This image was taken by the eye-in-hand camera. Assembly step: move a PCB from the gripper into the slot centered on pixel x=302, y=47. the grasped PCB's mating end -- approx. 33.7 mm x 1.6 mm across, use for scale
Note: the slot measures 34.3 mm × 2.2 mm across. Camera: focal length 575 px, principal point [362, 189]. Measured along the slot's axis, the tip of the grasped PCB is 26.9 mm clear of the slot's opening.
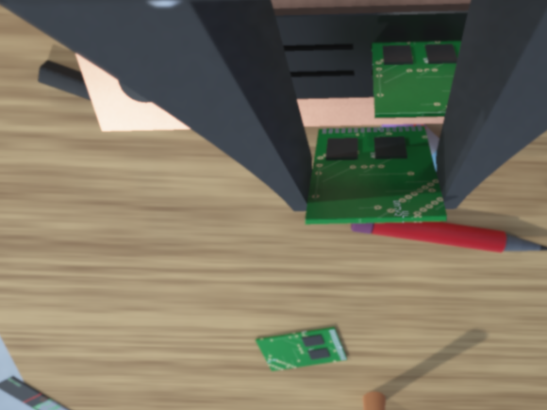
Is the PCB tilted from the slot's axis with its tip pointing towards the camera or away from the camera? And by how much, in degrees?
7 deg away
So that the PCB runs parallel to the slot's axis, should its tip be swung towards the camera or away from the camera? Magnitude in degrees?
7 deg towards
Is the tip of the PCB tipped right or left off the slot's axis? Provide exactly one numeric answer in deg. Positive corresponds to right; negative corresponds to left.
0
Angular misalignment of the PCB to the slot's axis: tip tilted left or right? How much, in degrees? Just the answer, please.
0 deg
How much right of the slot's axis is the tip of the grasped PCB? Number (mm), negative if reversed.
+24.6
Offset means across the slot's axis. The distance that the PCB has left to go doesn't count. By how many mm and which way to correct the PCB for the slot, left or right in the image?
24.6 mm left
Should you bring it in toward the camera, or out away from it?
In toward the camera
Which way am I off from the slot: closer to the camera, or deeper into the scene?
Deeper into the scene.
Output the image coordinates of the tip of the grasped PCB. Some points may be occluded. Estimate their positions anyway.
[371, 129]
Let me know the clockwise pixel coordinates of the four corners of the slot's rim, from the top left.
[252, 46], [353, 43], [353, 49], [253, 52]
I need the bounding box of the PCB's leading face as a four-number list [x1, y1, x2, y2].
[318, 125, 424, 132]
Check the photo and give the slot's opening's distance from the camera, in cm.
20.2 cm
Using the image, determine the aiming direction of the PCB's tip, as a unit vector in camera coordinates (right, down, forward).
[-0.01, -0.49, 0.87]
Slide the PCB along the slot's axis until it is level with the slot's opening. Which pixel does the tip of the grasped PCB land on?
[370, 90]
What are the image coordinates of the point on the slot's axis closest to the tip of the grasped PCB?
[295, 83]
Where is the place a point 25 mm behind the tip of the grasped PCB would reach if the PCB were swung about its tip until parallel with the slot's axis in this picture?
[372, 174]
